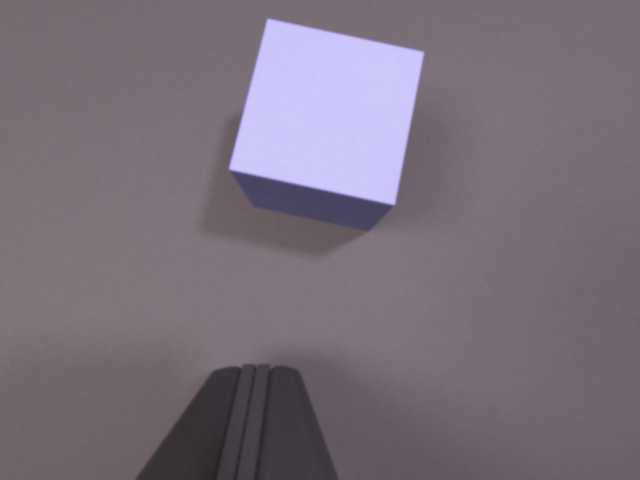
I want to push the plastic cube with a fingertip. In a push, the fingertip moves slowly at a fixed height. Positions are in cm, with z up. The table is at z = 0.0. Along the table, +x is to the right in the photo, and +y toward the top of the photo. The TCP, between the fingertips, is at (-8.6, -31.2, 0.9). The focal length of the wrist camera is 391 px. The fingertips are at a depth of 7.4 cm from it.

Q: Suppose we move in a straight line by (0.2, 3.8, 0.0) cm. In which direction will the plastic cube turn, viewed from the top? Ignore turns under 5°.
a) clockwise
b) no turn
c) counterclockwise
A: a

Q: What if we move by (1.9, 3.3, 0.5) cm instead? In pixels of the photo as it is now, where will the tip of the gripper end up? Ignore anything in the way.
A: (359, 207)
